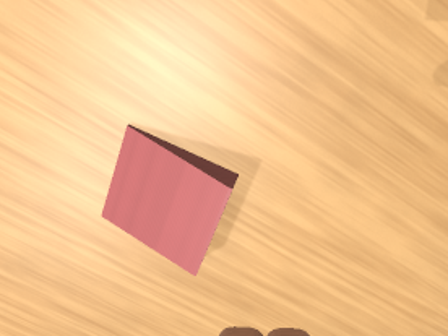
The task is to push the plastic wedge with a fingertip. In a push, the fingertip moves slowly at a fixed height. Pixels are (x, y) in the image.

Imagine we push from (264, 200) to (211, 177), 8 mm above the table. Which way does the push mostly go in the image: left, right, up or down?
left

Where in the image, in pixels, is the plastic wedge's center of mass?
(179, 206)

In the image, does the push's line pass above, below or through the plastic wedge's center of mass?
Above it

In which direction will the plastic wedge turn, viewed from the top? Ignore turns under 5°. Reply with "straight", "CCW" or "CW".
CCW
